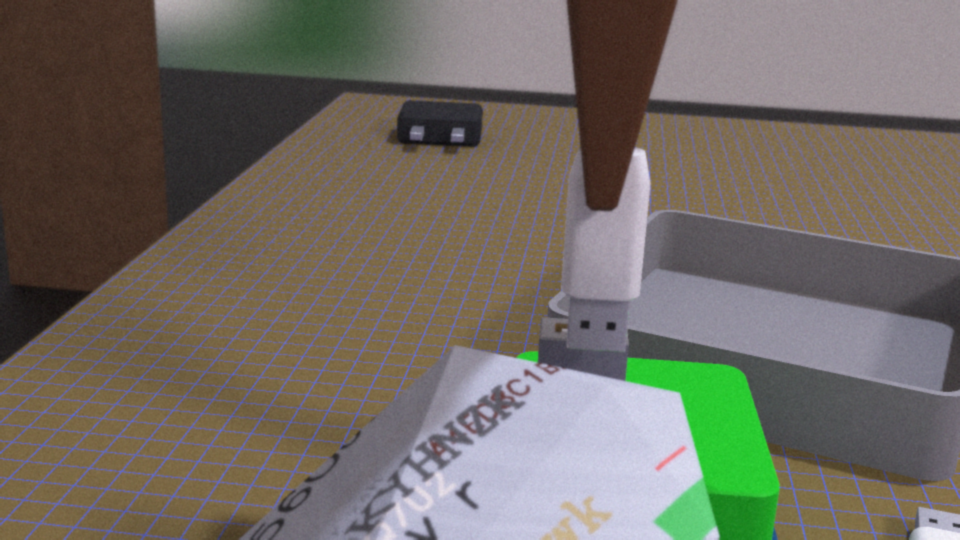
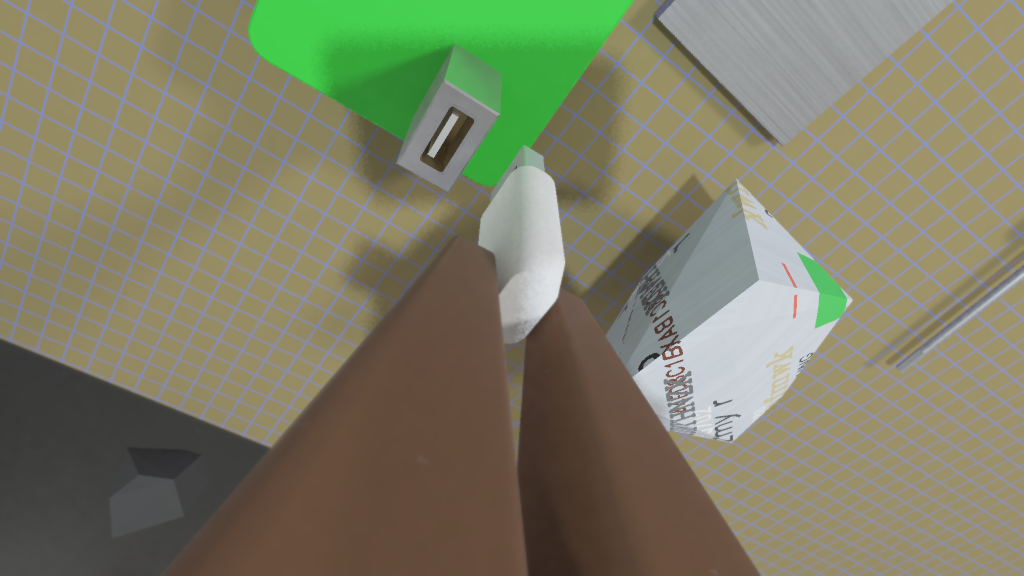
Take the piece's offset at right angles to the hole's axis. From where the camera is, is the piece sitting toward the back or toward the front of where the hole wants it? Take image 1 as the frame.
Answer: front

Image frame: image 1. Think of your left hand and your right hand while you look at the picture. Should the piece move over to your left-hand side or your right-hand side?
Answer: It should move over to the left-hand side.

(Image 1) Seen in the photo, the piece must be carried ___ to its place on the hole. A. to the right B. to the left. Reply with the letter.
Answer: B

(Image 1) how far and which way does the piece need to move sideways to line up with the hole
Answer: 2.8 mm left
